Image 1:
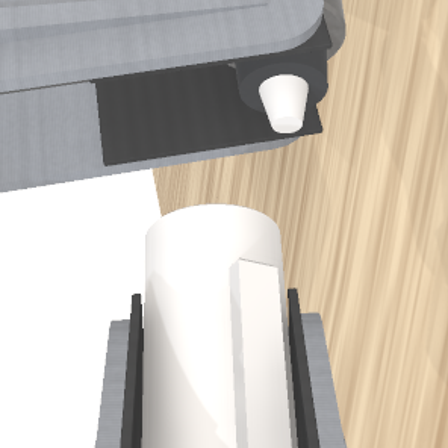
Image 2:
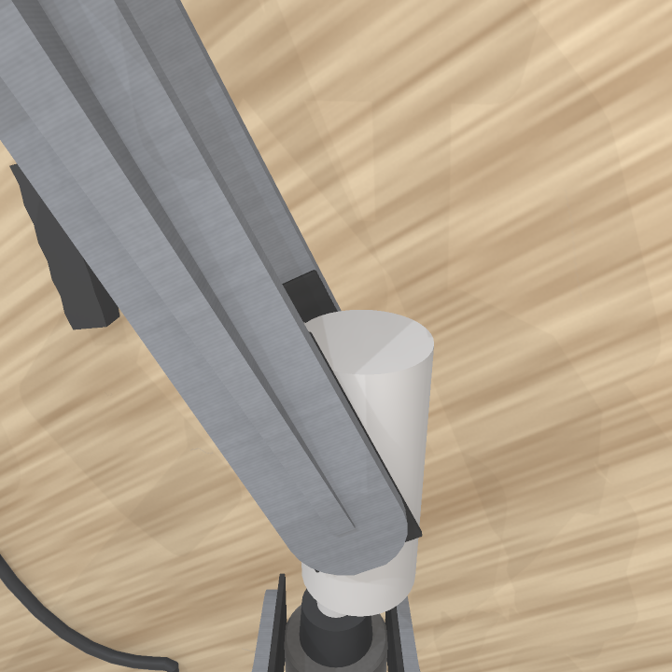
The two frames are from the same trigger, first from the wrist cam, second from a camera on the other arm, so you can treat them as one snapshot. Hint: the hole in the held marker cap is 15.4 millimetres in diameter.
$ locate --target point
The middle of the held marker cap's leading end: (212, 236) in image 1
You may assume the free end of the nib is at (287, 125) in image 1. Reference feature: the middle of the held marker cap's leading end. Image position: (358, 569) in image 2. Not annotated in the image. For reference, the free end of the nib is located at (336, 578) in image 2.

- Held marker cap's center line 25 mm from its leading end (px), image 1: (219, 432)
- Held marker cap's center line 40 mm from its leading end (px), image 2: (363, 354)
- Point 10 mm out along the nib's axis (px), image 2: (336, 539)
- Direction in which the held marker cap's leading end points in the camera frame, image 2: [0.00, 0.89, 0.46]
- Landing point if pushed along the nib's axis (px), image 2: (357, 630)
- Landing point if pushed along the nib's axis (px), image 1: (209, 141)

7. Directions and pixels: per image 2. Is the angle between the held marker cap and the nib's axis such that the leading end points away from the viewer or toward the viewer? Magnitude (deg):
0°

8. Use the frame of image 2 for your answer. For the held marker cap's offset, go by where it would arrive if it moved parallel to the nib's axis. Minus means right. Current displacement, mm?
-3.9 mm

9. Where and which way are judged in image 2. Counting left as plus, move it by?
3.9 mm

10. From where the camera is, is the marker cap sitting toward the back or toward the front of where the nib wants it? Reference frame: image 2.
front
